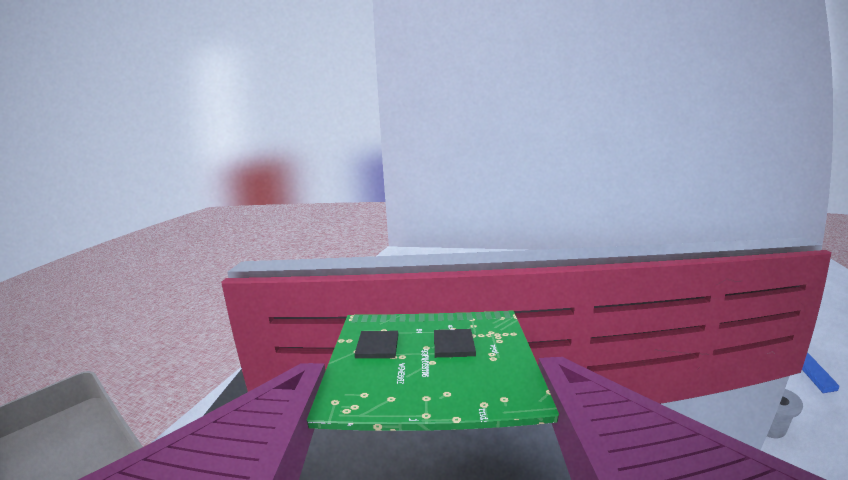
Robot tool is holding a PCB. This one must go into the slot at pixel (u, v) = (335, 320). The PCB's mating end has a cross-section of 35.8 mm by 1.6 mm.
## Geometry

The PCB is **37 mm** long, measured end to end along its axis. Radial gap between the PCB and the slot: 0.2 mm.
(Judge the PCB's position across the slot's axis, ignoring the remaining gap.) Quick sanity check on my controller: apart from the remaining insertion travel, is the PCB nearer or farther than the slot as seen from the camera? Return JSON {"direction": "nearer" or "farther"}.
{"direction": "nearer"}
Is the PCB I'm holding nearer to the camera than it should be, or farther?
It's nearer than it should be.
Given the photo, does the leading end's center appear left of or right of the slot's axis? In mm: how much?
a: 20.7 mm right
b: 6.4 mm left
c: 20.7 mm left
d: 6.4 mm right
a
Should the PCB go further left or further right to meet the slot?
left
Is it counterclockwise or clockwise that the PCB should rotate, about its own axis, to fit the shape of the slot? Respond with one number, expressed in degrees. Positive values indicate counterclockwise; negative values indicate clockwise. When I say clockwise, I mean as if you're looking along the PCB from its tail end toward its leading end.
+1
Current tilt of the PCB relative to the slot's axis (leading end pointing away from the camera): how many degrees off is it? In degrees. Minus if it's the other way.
+1
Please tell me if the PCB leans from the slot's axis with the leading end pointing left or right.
Left
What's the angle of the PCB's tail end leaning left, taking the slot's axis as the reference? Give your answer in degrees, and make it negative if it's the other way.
-2
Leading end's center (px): (430, 316)
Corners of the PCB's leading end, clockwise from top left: (347, 314), (513, 310), (512, 316), (348, 321)
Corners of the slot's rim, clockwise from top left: (268, 316), (406, 315), (407, 322), (269, 323)
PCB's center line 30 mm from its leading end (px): (432, 398)
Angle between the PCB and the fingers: 0 degrees
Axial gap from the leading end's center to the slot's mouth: 10.6 mm
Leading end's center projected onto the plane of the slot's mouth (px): (431, 297)
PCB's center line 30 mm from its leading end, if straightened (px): (425, 399)
